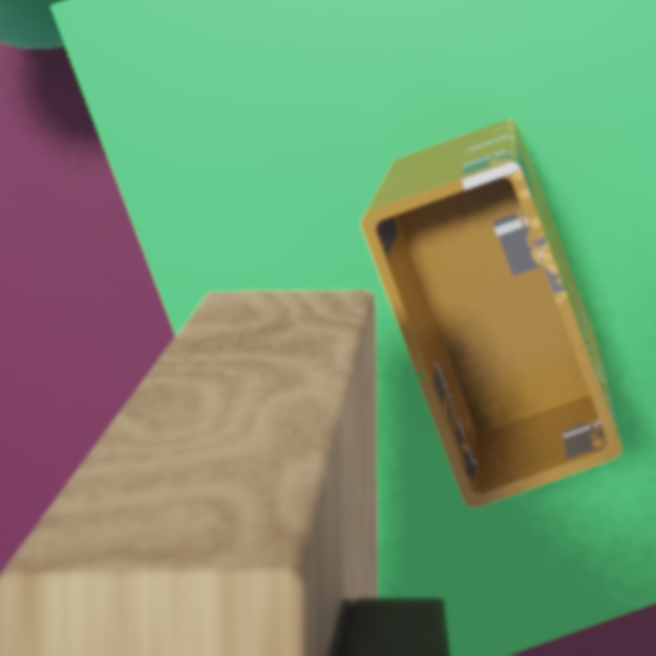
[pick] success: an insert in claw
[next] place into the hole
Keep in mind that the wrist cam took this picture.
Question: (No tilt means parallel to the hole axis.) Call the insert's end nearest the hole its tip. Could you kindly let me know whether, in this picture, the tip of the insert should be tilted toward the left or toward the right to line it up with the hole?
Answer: The tip should be tilted toward the right.

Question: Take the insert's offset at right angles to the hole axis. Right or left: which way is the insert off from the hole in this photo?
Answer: It's off to the left.

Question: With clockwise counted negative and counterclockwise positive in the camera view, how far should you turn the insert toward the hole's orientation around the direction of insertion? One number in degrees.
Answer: +20.0°

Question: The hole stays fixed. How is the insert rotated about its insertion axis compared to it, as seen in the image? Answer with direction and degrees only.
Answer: clockwise 20.0 degrees

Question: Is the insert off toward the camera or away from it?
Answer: away

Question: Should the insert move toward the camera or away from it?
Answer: toward

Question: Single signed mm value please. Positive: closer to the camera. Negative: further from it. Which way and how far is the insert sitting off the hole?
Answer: -10.3
